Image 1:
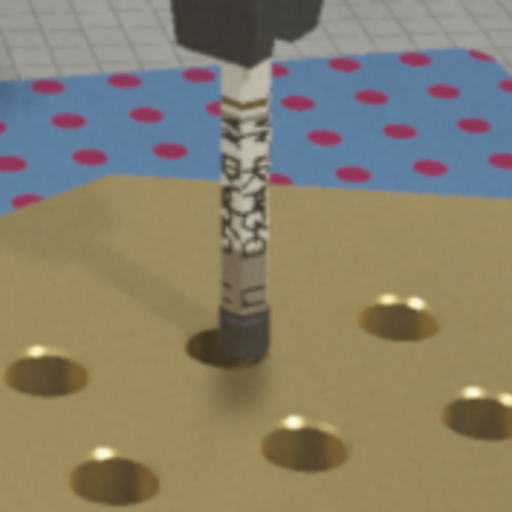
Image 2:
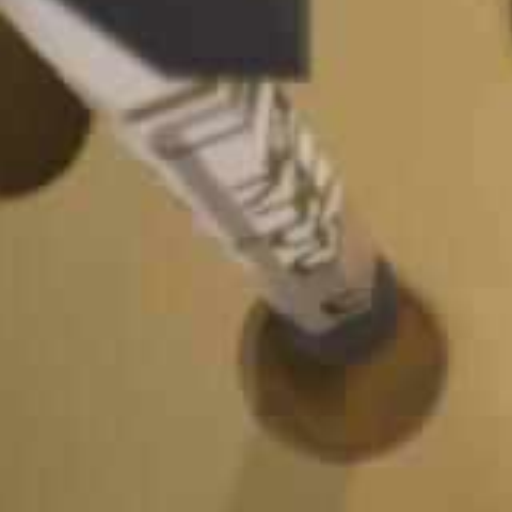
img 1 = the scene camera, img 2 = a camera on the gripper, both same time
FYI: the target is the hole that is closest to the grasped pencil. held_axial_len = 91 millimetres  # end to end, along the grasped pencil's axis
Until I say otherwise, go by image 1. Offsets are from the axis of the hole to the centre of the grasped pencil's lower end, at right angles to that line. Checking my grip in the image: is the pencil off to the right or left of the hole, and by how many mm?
Right, 3 mm

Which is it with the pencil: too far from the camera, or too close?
Too close to the camera, 2 mm.

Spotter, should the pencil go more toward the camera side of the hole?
No

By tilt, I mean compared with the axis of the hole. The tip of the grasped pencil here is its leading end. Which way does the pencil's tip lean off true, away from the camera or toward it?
Away

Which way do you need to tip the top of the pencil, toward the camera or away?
away

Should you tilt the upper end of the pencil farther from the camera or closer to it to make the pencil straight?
farther

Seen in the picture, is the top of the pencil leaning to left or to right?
left
